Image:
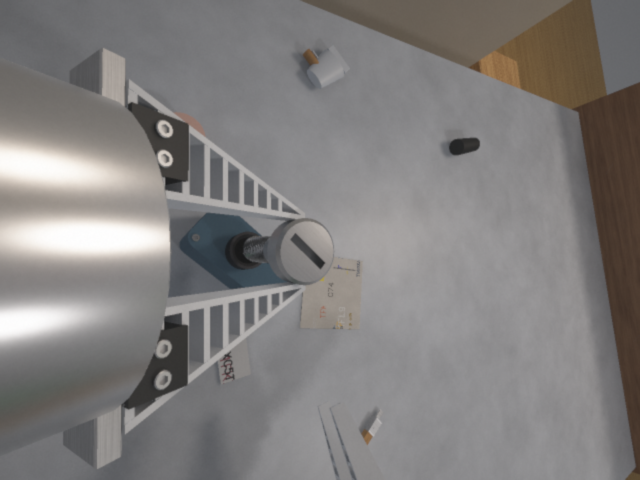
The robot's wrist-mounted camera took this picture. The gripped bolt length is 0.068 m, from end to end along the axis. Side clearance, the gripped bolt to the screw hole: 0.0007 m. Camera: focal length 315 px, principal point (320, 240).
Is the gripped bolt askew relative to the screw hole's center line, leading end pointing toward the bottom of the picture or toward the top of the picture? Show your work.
Leading end at (254, 248)
50 mm back along its center line: (289, 250)
If it were straight, that would be at (287, 239)
The difference has a component of 11.3 px toward the bottom of the picture
At about 2.01 px/mm, that's 11.3 / 2.01 = 5.6 mm
Its tail end leans asin(5.6 / 50) = 6° that way, so its leading end points toward the top of the picture
Answer: Up

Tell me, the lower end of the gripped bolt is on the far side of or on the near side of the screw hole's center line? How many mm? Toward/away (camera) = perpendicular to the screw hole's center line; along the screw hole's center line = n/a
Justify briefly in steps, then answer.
Leading end at (254, 248), screw hole at (248, 250)
Gap along the axis ≈ 11.1 mm
Pushed straight in, it lands at (249, 250)
Its miss has a component of 0.2 px to the far side
Scale that way ≈ 1.47 px/mm
Offset = 0.2 / 1.47 = 0.1 mm
Answer: 0.1 mm to the far side
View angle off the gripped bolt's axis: 20°
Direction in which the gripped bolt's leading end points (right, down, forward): [-0.53, 0.01, 0.85]
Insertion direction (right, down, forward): [-0.51, 0.12, 0.85]
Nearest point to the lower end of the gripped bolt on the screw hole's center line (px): (254, 248)
